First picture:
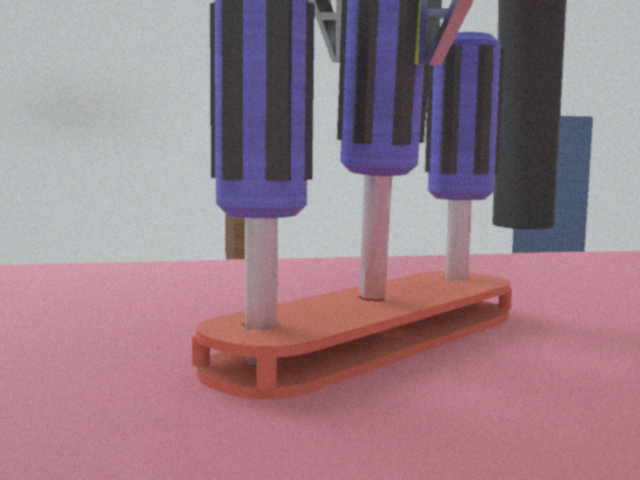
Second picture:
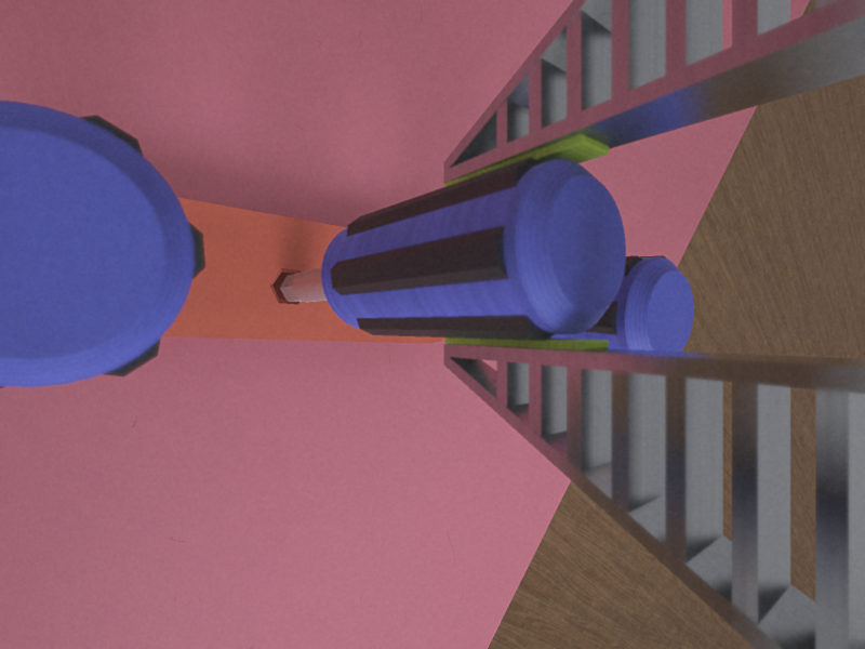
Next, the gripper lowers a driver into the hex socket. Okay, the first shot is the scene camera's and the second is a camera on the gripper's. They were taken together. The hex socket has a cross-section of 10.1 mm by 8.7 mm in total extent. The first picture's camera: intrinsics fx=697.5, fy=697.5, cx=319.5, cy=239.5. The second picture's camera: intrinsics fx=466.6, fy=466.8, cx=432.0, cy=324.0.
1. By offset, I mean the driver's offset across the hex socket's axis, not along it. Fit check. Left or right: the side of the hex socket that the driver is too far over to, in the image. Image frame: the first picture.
Left

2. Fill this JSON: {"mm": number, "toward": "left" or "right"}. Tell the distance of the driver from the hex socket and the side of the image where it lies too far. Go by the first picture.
{"mm": 1.1, "toward": "left"}

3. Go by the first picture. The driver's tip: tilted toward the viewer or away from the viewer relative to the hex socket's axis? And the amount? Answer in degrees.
away, 6.0 deg

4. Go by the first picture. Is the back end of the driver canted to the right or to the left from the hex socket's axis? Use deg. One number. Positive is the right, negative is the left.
+1.5

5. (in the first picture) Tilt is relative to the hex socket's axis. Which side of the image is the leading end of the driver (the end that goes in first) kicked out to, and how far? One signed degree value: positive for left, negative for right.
1.5°
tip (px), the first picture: x=372, y=296
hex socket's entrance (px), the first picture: x=375, y=297
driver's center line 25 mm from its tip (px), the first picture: x=375, y=224
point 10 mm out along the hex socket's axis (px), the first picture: x=375, y=268
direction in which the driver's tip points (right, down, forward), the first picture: [-0.03, 0.97, 0.23]
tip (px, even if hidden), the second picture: x=293, y=288
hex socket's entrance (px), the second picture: x=289, y=286
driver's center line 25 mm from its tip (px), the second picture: x=330, y=283
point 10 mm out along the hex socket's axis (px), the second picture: x=300, y=287
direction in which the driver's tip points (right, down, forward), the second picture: [-0.63, 0.00, 0.77]
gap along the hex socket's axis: 0.6 mm
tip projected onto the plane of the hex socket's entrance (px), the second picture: x=292, y=288
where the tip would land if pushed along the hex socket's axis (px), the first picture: x=371, y=298

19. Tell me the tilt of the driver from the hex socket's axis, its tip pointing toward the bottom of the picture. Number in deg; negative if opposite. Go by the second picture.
+4.7

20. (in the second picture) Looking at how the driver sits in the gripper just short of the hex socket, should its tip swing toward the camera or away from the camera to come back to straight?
Its tip should swing 4.0° away from the camera.

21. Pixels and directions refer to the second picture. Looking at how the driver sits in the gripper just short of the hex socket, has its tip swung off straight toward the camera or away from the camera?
Its tip has swung 4.0° toward the camera.
